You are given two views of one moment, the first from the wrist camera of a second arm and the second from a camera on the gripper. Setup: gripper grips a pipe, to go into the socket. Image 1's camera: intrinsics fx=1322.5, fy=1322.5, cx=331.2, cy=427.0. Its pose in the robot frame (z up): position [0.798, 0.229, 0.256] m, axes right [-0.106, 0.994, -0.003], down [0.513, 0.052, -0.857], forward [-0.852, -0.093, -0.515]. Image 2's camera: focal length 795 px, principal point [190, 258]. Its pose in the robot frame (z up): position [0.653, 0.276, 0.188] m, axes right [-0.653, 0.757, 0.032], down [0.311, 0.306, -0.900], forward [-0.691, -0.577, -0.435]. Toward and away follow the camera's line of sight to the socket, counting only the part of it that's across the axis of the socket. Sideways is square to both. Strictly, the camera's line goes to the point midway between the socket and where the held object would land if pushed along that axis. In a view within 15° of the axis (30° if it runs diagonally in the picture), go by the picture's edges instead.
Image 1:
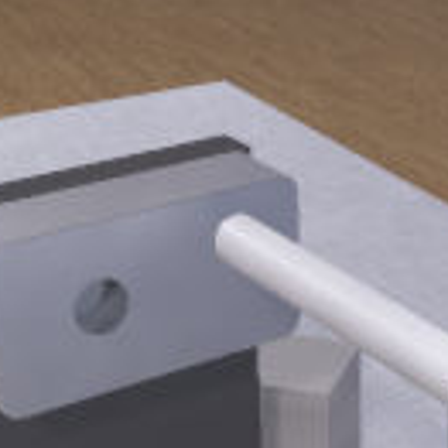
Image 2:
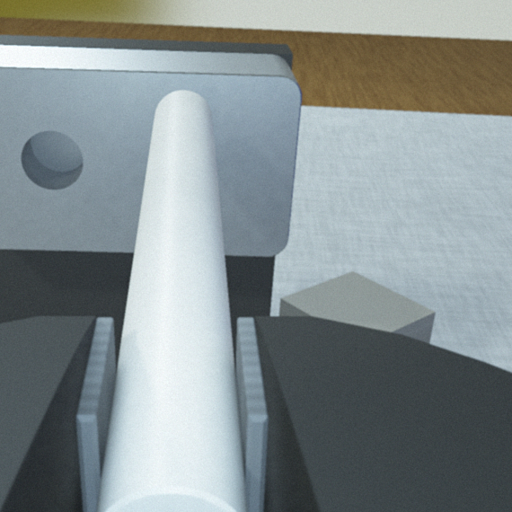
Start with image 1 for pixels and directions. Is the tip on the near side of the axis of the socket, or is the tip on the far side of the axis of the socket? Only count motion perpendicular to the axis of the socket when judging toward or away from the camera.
Far side
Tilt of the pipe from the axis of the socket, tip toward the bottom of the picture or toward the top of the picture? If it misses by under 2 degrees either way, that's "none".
none
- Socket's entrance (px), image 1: [101, 306]
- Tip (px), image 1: [236, 238]
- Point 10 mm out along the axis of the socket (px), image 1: [123, 324]
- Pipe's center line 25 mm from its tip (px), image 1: [302, 279]
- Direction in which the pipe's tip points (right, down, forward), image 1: [-0.57, -0.42, 0.71]
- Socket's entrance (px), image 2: [52, 160]
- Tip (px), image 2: [183, 118]
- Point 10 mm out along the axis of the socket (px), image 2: [44, 177]
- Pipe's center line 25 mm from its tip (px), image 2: [182, 162]
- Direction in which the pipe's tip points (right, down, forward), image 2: [0.00, -0.43, 0.90]
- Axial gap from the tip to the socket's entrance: 11.9 mm
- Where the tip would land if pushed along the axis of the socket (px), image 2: [183, 102]
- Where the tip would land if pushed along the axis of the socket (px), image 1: [208, 221]
